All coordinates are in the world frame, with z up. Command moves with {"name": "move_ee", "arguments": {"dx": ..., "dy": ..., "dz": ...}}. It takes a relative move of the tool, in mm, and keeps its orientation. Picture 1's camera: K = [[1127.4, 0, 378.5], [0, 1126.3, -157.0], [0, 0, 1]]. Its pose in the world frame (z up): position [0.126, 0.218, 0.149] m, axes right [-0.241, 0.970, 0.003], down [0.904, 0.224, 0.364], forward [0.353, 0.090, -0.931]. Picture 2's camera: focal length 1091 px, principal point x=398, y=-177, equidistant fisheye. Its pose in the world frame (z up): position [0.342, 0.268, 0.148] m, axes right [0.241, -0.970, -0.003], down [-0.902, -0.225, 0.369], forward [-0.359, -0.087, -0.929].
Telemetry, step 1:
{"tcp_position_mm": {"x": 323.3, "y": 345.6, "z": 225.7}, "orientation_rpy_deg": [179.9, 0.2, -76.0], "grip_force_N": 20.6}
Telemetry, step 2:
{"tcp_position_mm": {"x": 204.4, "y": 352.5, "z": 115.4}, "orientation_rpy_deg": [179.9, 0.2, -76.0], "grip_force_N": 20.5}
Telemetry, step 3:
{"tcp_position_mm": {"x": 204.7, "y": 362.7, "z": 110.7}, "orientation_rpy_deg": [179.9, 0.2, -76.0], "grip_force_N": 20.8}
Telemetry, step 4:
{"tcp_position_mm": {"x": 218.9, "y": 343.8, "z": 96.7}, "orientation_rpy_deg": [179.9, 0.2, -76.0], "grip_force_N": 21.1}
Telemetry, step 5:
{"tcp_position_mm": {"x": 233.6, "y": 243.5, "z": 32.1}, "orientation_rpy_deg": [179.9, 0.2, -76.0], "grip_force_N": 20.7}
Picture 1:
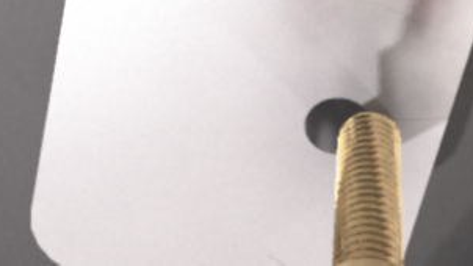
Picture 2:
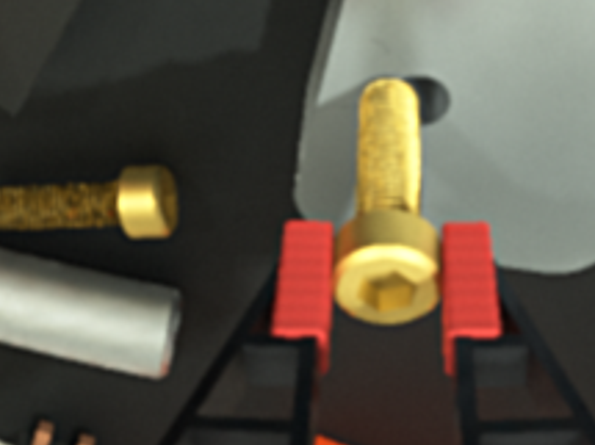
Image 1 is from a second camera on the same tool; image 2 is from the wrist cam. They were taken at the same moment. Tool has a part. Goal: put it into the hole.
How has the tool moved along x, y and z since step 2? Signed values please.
{"x": 29.2, "y": -109.0, "z": -83.3}
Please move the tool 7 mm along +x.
{"name": "move_ee", "arguments": {"dx": 7.0, "dy": 0.0, "dz": 0.0}}
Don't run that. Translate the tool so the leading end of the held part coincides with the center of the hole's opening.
{"name": "move_ee", "arguments": {"dx": 0.3, "dy": -5.1, "dz": -1.4}}
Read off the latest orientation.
[179.9, 0.2, -76.0]
